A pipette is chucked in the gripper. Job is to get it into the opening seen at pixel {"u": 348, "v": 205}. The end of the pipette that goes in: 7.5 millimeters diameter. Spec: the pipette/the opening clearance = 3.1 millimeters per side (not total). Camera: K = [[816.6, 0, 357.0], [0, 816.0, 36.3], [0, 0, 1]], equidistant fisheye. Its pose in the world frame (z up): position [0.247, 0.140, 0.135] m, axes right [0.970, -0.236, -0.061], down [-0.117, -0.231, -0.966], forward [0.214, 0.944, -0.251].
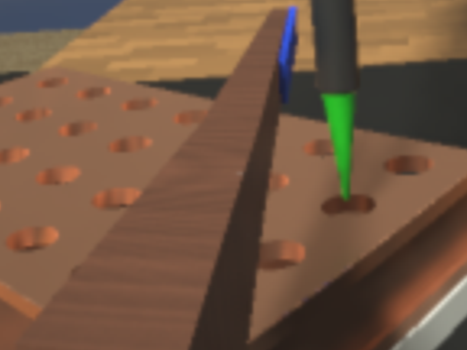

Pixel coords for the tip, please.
(346, 198)

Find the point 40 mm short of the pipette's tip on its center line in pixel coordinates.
(334, 32)

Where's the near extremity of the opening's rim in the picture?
(349, 218)

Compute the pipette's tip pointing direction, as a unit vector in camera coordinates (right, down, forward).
[0.06, 0.97, 0.25]

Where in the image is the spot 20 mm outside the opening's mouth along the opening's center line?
(343, 131)

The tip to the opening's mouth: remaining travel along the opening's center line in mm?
7.7 mm

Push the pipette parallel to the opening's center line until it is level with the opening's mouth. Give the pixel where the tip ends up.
(348, 227)

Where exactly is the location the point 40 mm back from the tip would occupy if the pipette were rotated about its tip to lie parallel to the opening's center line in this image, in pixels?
(334, 32)

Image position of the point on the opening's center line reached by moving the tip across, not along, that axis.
(346, 177)

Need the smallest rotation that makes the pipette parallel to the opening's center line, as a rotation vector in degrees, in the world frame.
[0, 0, 0]

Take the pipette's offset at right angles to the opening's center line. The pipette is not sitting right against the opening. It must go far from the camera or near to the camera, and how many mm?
Far from the camera, by 11.5 mm.

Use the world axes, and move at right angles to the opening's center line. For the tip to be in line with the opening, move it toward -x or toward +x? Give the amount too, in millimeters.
+x, 2.6 mm

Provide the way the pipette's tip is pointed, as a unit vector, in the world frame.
[0.00, 0.00, -1.00]

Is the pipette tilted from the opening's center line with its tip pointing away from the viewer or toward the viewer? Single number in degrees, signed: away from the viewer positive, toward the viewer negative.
0

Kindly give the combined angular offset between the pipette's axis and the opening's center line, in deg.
0°
